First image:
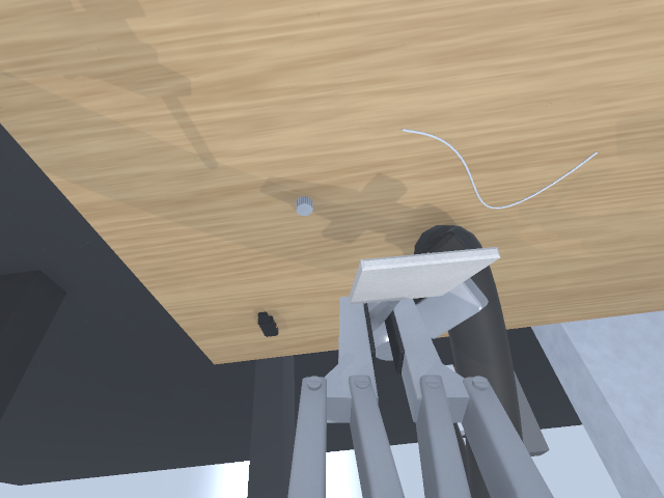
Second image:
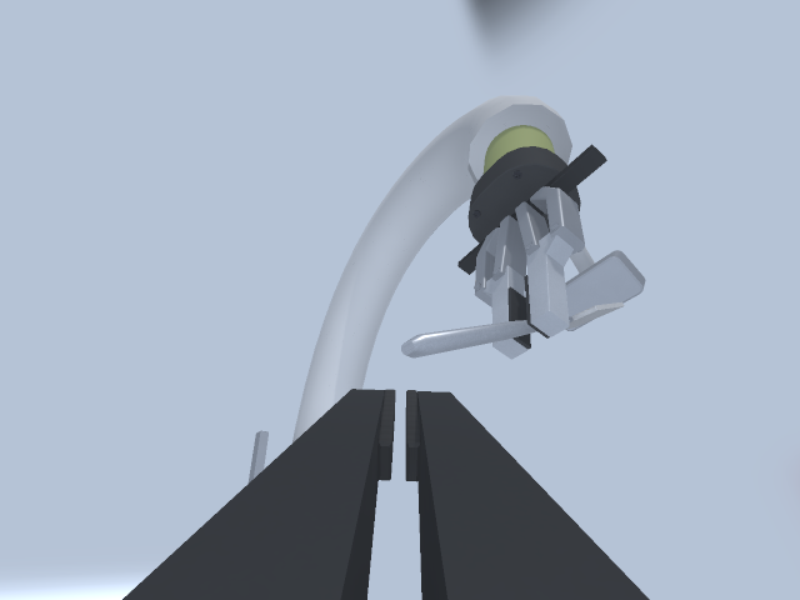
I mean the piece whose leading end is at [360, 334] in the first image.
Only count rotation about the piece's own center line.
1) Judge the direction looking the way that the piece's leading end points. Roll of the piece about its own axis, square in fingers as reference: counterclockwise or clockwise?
Counterclockwise
